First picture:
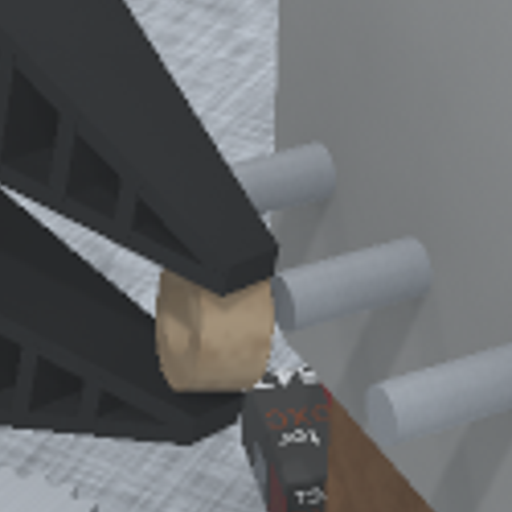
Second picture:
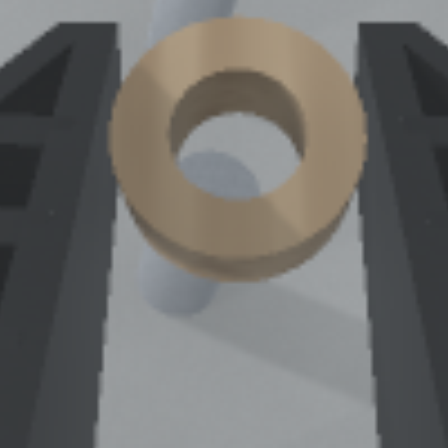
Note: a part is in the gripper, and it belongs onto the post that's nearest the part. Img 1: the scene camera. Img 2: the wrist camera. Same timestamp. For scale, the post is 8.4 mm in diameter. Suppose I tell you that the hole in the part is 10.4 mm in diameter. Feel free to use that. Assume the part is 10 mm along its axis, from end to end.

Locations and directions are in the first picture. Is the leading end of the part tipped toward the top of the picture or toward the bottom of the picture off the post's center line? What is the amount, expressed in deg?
Down, 15 deg

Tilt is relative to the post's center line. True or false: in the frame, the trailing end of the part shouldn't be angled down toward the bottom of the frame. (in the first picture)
False

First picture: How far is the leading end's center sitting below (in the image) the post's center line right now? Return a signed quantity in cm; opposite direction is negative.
0.09

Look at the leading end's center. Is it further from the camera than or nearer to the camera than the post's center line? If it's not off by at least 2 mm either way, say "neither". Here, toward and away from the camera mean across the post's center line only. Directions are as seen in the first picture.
neither
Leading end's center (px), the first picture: (249, 319)
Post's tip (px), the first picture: (281, 303)
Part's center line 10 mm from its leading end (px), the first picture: (180, 319)
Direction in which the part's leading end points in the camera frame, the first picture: [0.91, -0.03, 0.41]
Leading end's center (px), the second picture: (237, 171)
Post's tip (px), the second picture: (213, 193)
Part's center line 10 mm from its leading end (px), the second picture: (238, 134)
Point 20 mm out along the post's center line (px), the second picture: (259, 79)
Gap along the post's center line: 0.49 cm
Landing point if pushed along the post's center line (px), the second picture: (227, 195)
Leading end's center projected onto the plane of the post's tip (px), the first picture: (280, 310)

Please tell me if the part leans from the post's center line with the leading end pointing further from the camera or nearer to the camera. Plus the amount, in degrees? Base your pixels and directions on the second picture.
Further, 13 deg

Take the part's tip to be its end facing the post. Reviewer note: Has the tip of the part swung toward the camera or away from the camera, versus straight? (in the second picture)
The tip has swung 13° away from the camera.
